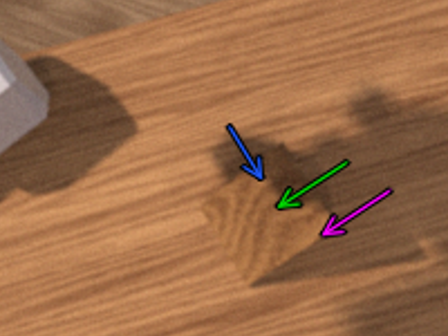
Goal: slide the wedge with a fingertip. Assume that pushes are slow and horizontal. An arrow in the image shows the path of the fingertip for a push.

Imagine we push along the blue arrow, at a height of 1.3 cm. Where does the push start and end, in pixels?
From (229, 127) to (260, 177)

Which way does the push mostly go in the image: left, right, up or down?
down

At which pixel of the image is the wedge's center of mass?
(278, 208)

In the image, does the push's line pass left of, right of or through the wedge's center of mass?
Through it

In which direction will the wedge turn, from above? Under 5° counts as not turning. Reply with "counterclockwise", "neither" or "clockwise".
neither
